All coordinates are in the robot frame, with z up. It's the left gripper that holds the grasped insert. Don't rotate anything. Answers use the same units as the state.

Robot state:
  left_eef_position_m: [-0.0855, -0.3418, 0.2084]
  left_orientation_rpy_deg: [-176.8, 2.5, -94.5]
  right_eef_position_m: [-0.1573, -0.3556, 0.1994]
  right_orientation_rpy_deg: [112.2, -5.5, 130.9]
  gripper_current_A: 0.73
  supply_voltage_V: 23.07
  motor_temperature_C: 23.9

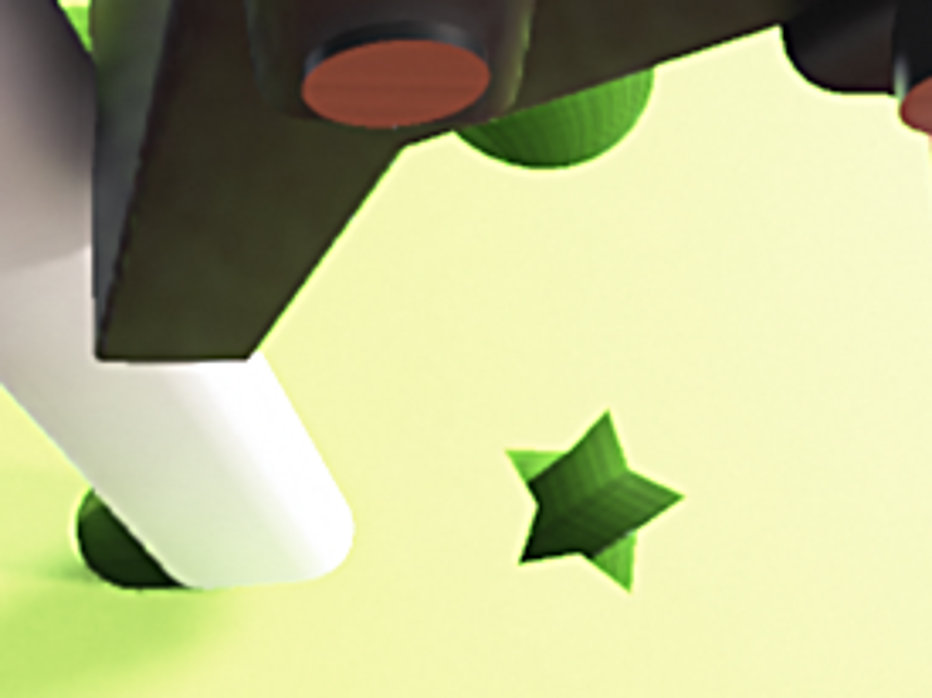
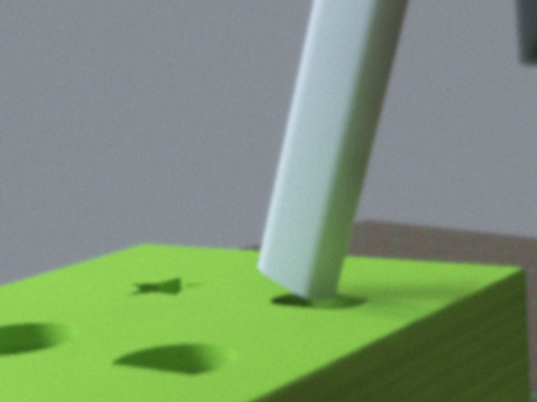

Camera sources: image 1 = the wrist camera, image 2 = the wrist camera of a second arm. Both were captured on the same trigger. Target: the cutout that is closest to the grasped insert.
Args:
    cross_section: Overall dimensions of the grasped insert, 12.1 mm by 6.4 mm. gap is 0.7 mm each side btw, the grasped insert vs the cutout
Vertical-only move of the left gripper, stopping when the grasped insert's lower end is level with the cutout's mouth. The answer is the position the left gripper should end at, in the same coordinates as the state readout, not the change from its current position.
[-0.0855, -0.3418, 0.2060]
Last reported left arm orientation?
[-176.8, 2.5, -94.5]
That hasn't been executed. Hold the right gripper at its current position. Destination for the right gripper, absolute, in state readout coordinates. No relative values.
[-0.1573, -0.3556, 0.1994]
